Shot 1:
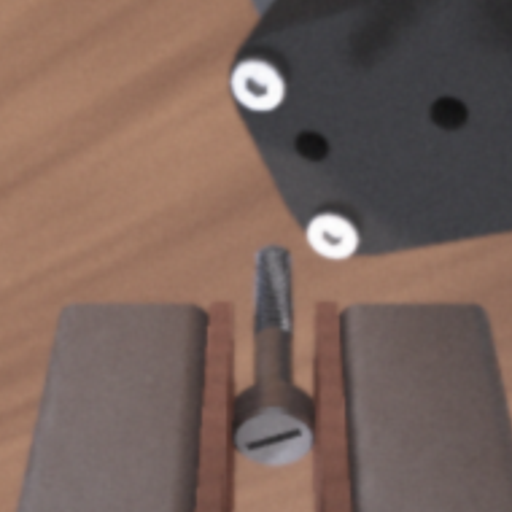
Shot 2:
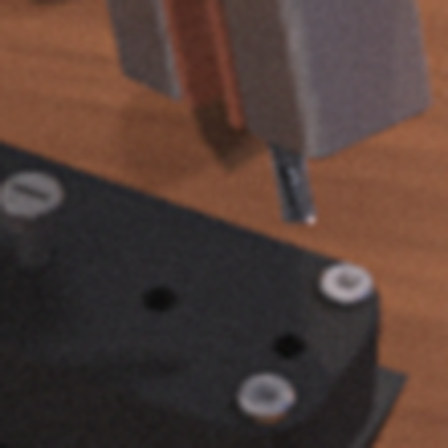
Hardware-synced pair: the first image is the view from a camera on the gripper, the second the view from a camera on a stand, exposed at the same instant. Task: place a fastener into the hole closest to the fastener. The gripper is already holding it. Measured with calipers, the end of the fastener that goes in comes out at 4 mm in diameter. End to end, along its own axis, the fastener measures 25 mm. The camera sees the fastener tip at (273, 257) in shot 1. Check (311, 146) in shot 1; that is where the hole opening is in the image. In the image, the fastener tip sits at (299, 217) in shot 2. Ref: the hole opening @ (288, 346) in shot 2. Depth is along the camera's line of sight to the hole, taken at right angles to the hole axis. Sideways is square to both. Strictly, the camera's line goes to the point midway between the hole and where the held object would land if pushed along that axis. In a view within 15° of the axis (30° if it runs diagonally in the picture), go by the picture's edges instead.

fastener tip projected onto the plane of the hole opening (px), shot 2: (293, 332)
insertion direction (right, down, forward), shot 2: [-0.12, 0.76, 0.64]
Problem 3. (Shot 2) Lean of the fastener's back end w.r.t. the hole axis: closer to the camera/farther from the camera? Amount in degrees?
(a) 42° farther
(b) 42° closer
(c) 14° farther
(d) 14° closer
c
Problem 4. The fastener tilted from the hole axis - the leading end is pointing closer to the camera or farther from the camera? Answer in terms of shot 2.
closer
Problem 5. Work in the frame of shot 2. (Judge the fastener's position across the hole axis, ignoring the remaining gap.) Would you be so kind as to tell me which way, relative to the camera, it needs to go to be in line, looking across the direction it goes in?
Toward the camera
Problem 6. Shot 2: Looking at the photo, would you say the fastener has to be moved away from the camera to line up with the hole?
No
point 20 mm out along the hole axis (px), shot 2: (294, 222)
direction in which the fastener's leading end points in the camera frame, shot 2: [0.11, 0.89, 0.45]
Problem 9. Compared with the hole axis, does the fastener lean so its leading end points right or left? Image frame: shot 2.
right
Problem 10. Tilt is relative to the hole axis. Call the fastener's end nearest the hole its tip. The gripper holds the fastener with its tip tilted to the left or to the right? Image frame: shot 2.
The tip is tilted to the right.
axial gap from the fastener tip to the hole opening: 19 mm
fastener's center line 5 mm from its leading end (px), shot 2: (292, 179)
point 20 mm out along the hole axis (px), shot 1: (256, 248)
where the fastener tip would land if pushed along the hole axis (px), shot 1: (323, 161)
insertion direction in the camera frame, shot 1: [0.32, -0.60, 0.74]
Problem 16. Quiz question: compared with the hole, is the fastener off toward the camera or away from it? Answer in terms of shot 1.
Away from it
